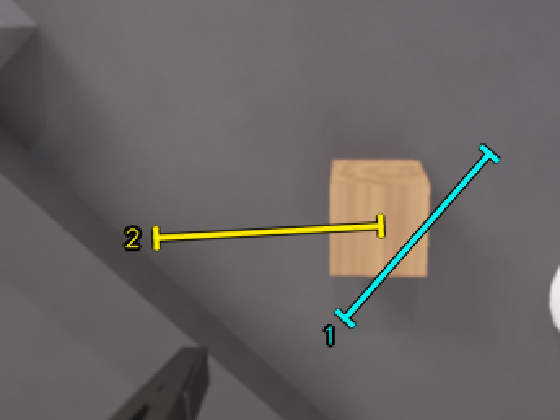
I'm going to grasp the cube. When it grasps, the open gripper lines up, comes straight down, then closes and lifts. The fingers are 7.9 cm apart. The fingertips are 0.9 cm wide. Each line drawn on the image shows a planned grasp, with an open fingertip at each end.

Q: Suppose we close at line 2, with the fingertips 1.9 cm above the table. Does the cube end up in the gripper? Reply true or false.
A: false
